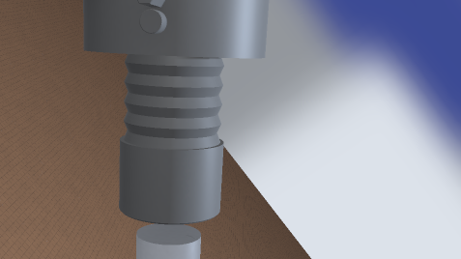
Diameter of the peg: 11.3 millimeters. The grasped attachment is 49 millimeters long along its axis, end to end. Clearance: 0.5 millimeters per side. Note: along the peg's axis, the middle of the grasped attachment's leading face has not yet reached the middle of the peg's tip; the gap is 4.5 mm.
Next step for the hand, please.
It's lined up and straight, so slide it straight on.
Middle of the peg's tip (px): (168, 233)
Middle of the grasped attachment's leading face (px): (169, 208)
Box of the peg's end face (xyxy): [136, 223, 201, 245]
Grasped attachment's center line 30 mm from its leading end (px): (175, 29)
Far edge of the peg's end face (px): (169, 223)
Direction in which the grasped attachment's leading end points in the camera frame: [-0.04, 0.97, 0.23]
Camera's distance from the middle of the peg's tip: 9.7 cm
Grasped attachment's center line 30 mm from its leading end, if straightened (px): (175, 29)
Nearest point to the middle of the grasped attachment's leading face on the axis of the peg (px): (169, 208)
